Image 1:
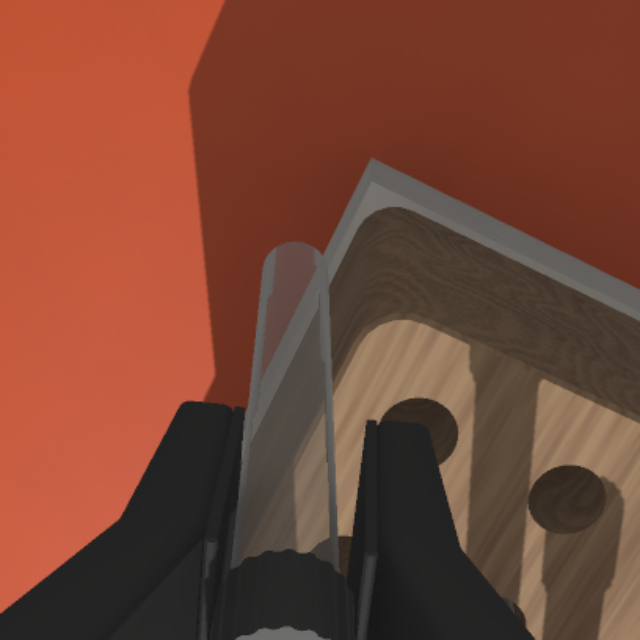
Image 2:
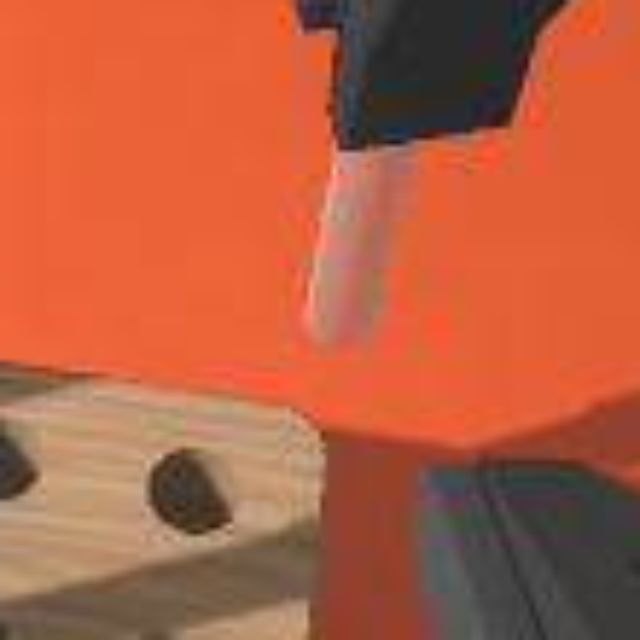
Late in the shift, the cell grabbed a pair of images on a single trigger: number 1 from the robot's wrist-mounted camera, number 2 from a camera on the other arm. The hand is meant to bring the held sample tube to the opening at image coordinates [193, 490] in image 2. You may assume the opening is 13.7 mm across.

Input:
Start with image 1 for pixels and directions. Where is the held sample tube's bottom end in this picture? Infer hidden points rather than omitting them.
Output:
(295, 270)

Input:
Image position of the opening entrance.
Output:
(417, 434)

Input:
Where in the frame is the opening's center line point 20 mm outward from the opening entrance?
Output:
(422, 491)

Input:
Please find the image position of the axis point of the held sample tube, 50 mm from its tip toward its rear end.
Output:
(290, 410)

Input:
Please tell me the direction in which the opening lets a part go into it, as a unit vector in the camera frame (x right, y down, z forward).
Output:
[-0.07, -0.39, 0.92]

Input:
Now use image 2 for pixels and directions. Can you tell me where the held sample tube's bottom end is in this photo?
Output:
(337, 322)

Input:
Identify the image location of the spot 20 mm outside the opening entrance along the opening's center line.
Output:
(202, 426)

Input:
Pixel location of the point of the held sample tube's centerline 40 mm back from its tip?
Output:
(366, 187)

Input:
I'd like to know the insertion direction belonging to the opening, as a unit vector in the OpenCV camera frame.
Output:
[0.02, 0.60, 0.80]

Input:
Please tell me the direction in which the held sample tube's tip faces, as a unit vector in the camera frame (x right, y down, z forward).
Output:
[0.03, 0.56, 0.83]

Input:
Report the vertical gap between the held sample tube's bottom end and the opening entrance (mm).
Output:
1.8 mm

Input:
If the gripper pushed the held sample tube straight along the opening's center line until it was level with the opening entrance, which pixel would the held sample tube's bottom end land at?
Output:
(336, 328)

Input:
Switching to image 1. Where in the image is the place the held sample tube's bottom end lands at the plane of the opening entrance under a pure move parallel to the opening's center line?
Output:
(296, 266)

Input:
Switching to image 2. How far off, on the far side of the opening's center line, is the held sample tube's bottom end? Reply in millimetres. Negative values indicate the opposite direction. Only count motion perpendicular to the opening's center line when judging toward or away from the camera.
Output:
31.3

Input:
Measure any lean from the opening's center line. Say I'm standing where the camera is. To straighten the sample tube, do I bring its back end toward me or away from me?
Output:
Away

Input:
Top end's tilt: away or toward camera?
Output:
toward

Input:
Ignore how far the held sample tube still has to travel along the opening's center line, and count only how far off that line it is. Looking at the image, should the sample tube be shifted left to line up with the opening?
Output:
Yes

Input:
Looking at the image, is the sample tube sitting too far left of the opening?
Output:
No

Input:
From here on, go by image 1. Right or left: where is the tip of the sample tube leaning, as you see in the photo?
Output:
left
